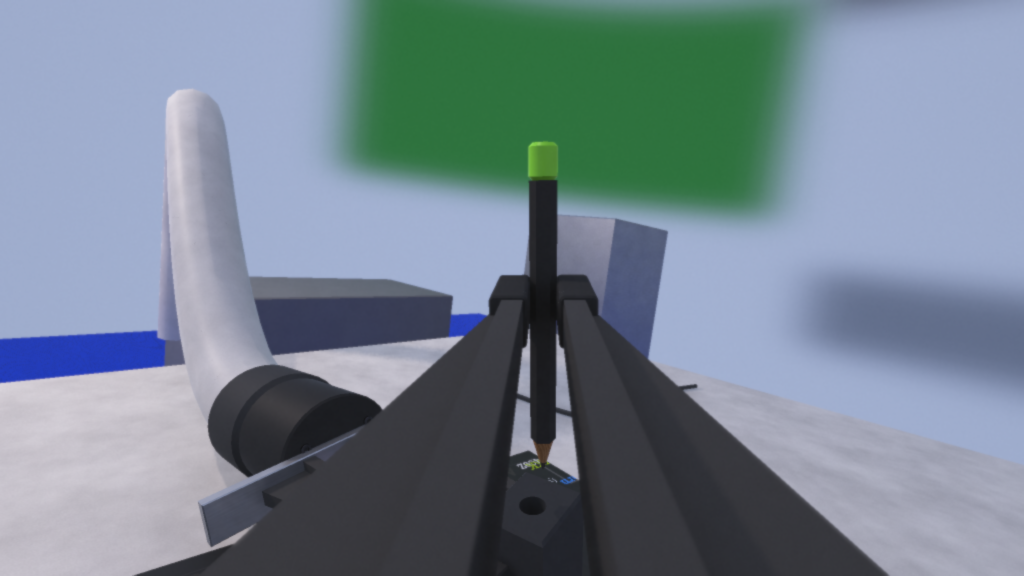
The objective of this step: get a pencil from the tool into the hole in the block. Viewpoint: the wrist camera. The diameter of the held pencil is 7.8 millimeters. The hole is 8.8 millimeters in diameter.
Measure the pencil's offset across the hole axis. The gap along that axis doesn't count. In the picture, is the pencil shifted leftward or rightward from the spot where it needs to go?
It's shifted rightward.
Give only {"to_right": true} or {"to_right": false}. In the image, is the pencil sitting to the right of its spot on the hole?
{"to_right": true}
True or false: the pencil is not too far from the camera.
True
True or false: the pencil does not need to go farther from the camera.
False
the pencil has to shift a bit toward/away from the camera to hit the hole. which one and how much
away, 1.1 mm
